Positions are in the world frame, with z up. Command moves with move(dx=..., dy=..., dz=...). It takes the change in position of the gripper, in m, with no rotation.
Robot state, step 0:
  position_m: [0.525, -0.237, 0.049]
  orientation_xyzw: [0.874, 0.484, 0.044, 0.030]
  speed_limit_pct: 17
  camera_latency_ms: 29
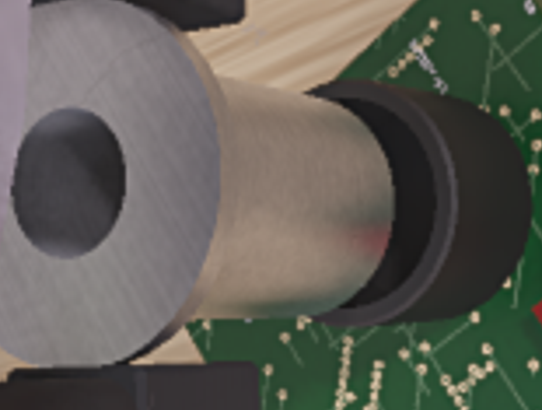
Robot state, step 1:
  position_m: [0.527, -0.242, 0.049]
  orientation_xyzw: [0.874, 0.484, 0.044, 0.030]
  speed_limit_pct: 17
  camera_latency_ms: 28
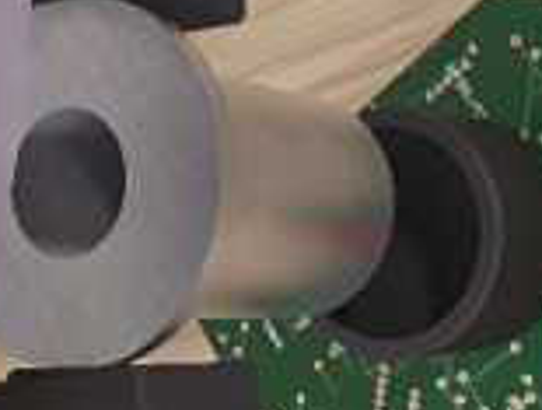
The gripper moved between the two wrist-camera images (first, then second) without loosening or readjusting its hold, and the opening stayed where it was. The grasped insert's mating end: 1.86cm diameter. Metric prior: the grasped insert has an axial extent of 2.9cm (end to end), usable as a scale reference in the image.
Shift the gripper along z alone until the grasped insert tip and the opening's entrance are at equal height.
move(dx=0.000, dy=0.000, dz=-0.009)

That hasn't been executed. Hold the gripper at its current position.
move(dx=0.000, dy=0.000, dz=0.000)

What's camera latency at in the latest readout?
28 ms
